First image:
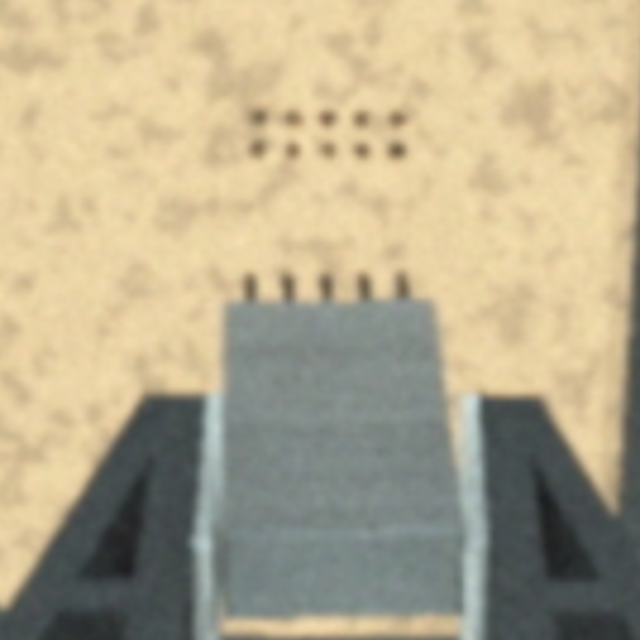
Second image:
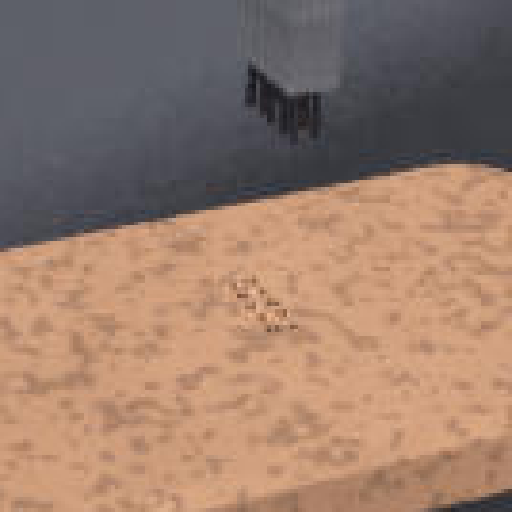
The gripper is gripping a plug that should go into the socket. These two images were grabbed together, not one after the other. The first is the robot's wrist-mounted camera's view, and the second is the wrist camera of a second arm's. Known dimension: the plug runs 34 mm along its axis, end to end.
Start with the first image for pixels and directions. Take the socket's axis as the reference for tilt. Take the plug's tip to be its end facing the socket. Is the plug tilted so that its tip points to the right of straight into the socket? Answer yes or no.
no
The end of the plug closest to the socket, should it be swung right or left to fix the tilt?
It should be swung right.
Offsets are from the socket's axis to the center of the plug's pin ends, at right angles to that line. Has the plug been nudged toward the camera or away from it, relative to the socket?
Away from it
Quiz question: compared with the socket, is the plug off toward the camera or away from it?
Away from it
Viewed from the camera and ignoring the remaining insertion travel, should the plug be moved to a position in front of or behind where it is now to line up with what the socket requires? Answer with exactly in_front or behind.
in_front
